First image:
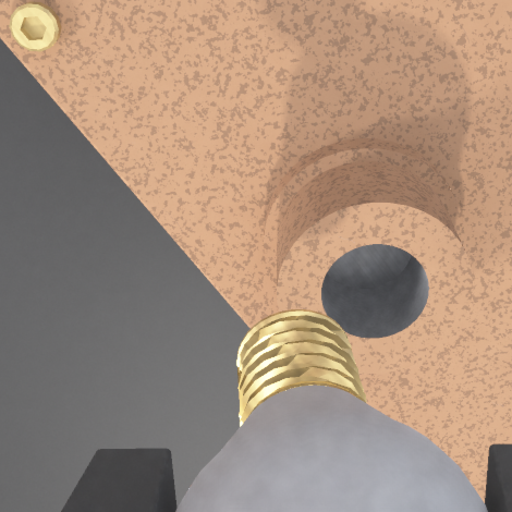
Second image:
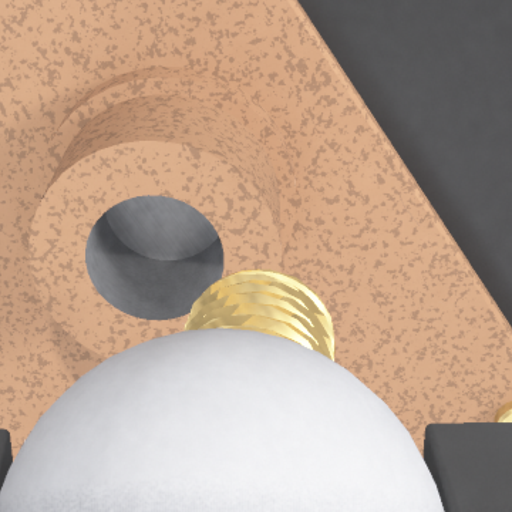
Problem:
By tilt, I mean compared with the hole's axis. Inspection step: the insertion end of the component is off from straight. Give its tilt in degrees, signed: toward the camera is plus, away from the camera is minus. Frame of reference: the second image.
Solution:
-3°
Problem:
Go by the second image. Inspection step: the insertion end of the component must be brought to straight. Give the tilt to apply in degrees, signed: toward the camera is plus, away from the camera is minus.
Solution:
3°
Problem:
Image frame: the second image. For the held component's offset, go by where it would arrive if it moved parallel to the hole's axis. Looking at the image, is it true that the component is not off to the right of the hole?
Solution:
No
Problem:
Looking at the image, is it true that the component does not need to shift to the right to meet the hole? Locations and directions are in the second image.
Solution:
Yes
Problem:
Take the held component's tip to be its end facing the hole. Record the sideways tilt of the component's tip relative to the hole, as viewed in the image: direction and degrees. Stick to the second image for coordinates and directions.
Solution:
Right, 5°
